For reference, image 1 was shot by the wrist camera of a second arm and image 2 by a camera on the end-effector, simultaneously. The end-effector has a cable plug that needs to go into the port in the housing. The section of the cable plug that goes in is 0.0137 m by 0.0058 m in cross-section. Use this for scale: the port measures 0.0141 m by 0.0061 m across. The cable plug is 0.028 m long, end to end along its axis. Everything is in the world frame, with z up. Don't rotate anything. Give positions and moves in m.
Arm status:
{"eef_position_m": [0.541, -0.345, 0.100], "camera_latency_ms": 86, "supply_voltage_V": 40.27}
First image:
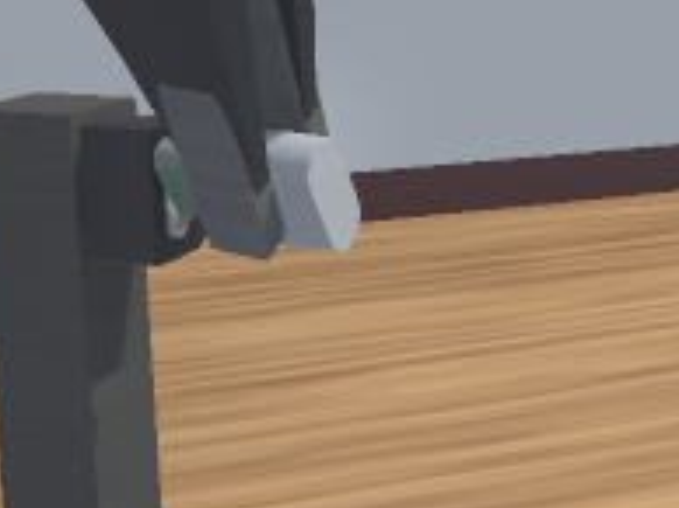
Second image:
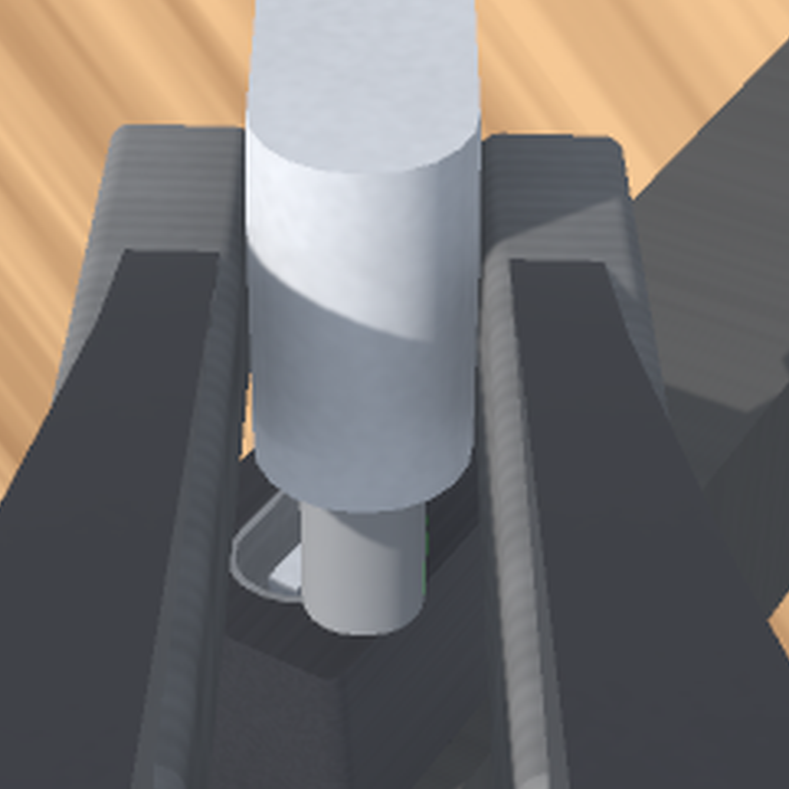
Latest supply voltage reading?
40.27 V

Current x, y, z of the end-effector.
[0.541, -0.345, 0.100]
